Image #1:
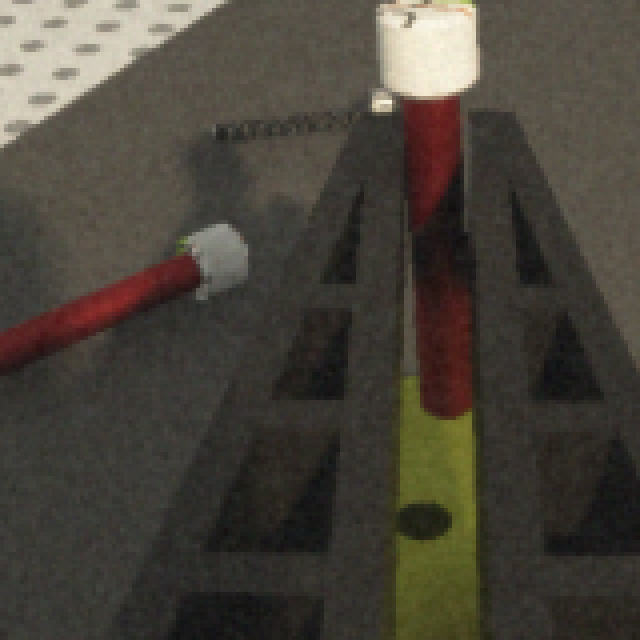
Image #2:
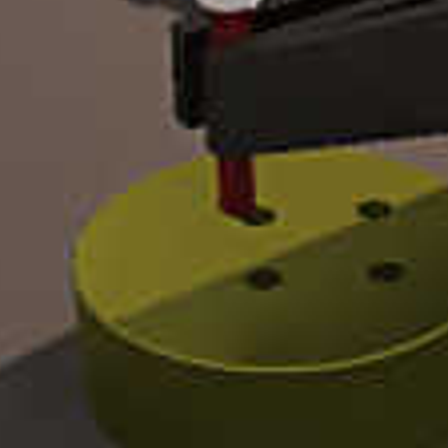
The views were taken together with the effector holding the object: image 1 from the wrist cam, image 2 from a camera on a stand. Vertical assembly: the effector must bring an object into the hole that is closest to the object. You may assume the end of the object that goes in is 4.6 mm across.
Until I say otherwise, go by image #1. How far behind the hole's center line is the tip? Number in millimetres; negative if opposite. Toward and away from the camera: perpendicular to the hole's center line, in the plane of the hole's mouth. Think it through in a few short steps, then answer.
Image #1: tip at (448, 409), hole at (423, 520)
Image #2: tip at (237, 211), hole at (263, 279)
Let g be the gap along the axis, d the offset away from image #1's camera, and s the offset to the right in image #1
s ≈ 2.2 mm
In image #1 it looks 8.4 mm out along the axis: 0.78 g + 0.63 d - 0.01 s = 8.4
In image #2 it looks 8.3 mm out along the axis: 0.85 g - 0.23 d + 0.48 s = 8.3
Solving: g = 9.1 mm, d = 2.1 mm
Answer: 2.1
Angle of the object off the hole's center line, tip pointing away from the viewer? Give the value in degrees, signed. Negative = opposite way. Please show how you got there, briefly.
If it were straight, the object would be seen about 54° from end-on
It's seen about 55° from end-on
Its back end leans 55 - 54 = 1° away from the viewer, so its tip points toward the viewer
Answer: -1
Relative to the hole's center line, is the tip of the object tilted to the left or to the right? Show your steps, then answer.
Tip at (448, 409)
30 mm back along its center line: (428, 69)
If it were straight, that would be at (441, 71)
The difference has a component of 12.3 px to the left
At about 13.08 px/mm, that's 12.3 / 13.08 = 0.9 mm
Its back end leans asin(0.9 / 30) = 2° that way, so its tip points to the right
Answer: Right
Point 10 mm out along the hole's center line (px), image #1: (420, 416)
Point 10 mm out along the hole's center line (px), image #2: (261, 208)
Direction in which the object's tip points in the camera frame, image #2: [-0.04, 0.85, 0.52]
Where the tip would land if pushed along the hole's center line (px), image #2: (239, 275)
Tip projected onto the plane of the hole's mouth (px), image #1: (450, 503)
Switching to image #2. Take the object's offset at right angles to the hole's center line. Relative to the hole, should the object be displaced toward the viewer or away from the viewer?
Toward the viewer
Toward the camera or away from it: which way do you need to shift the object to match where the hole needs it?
Toward
